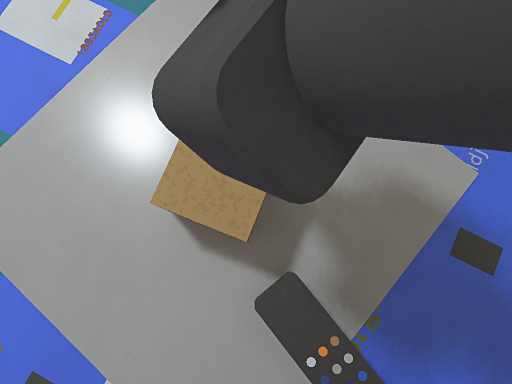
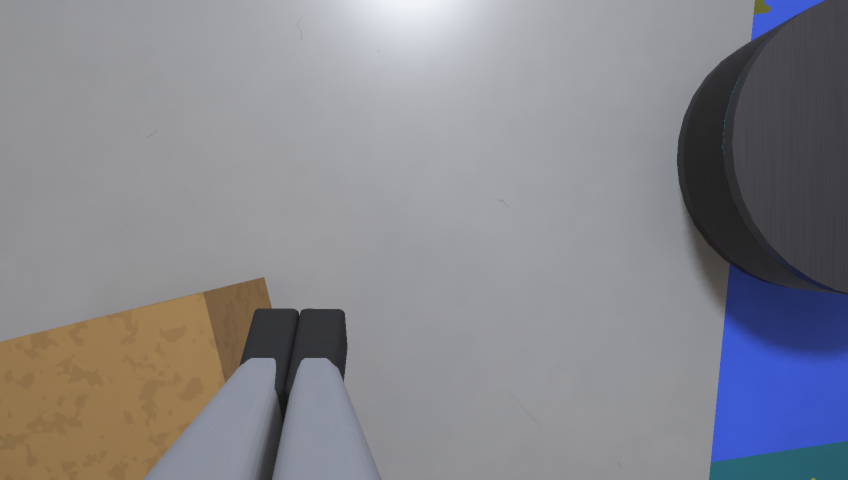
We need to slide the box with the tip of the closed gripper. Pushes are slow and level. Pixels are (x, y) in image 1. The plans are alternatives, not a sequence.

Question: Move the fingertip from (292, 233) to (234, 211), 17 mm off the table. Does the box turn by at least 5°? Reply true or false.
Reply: true

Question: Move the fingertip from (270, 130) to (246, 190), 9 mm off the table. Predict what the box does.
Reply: It slides, and turns clockwise by about 40° (seen from above).

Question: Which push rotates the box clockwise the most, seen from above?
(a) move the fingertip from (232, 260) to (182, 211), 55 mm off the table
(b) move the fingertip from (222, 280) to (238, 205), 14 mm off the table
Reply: (a)
